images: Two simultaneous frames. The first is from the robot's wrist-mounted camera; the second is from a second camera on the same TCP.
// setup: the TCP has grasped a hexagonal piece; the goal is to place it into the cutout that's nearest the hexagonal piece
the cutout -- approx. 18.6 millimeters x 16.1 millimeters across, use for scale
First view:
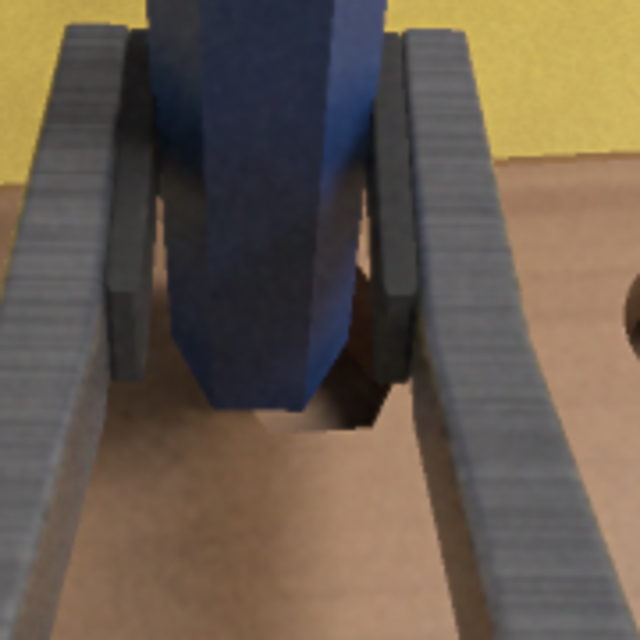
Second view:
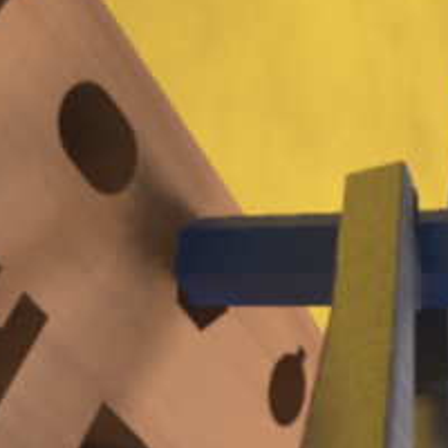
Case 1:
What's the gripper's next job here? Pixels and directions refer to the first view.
Turn the hexagonal piece 4° anticlockwise, as seen from its rear end. Move the hexagonal piece 5.1 mm to the right. Then push it straight in.
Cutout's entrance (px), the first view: (314, 346)
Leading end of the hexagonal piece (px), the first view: (259, 337)
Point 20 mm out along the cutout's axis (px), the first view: (322, 256)
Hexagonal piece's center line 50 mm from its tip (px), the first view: (265, 51)
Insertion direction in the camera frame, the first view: [-0.03, 0.56, 0.83]
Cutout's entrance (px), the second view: (205, 280)
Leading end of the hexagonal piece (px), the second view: (200, 260)
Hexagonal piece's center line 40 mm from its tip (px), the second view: (407, 258)
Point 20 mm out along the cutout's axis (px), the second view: (302, 282)
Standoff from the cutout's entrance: 1.3 mm
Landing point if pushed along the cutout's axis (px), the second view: (194, 260)
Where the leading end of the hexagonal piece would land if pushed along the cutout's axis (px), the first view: (259, 342)

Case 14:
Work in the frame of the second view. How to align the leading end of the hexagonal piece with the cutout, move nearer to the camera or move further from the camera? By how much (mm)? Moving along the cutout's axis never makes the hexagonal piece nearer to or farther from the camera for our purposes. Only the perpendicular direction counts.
Further, 3.6 mm
